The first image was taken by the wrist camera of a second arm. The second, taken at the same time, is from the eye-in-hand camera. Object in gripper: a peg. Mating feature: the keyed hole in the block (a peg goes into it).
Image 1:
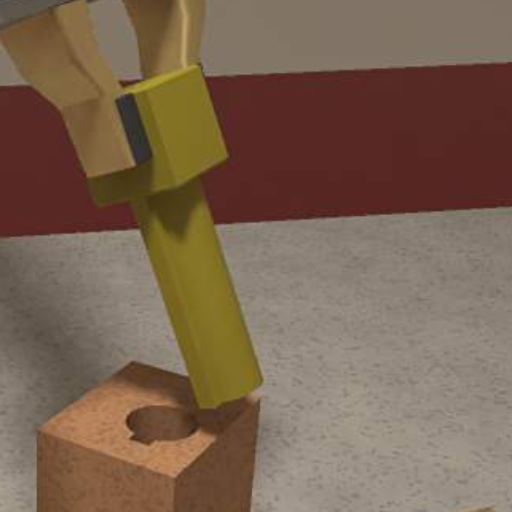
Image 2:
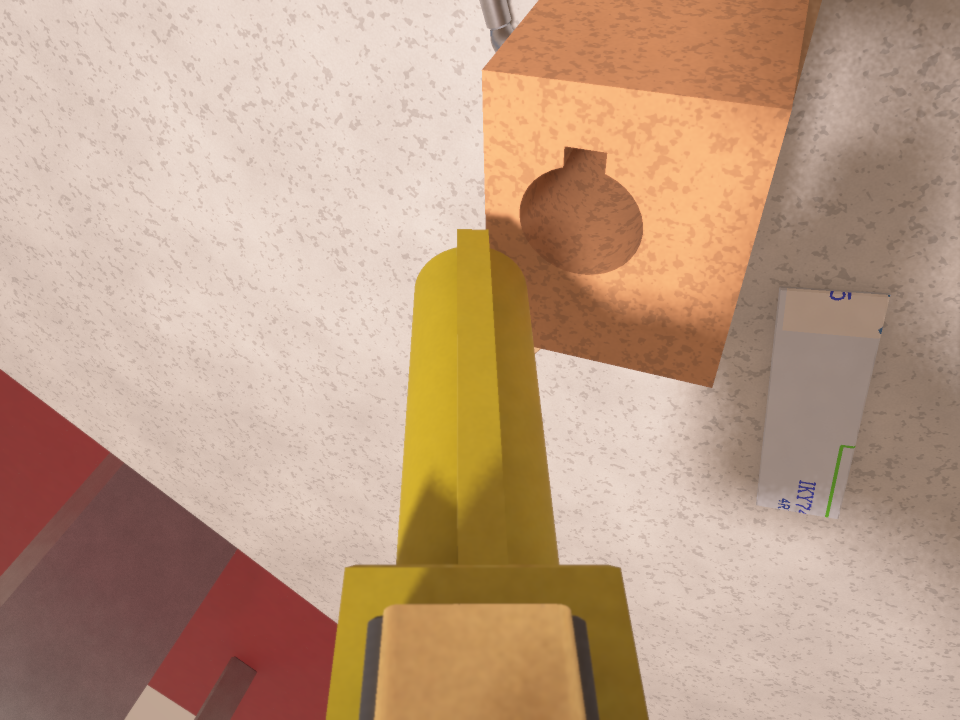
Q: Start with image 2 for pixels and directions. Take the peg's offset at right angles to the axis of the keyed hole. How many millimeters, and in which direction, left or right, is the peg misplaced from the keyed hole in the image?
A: 12.0 mm, left

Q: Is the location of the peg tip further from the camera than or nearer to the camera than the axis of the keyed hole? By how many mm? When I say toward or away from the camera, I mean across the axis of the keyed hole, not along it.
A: 16.3 mm further

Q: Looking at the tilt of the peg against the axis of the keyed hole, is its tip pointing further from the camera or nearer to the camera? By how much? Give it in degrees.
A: 11 degrees further

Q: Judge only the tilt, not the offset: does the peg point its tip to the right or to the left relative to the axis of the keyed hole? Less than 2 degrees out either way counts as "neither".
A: Left

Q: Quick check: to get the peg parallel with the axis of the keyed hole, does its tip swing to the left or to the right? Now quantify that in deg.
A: 19 degrees right

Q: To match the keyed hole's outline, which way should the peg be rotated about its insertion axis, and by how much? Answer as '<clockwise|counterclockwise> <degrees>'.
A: counterclockwise 3

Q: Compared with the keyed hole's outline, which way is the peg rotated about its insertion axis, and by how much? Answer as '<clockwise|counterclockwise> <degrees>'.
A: clockwise 3
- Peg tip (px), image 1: (229, 388)
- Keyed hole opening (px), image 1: (162, 422)
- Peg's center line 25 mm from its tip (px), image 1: (205, 315)
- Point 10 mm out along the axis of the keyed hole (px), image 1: (163, 394)
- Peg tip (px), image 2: (470, 293)
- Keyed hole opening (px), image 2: (579, 223)
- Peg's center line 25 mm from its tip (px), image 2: (472, 385)
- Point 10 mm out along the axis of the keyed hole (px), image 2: (564, 255)
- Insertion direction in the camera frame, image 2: [0.35, -0.67, 0.65]
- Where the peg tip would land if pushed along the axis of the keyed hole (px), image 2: (492, 254)
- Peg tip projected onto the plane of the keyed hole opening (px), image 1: (226, 423)
